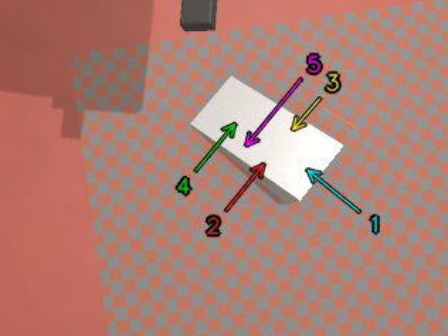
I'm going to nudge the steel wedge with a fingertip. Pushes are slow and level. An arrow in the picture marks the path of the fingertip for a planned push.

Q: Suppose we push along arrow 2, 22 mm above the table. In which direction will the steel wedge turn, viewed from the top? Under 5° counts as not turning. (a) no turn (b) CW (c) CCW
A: a
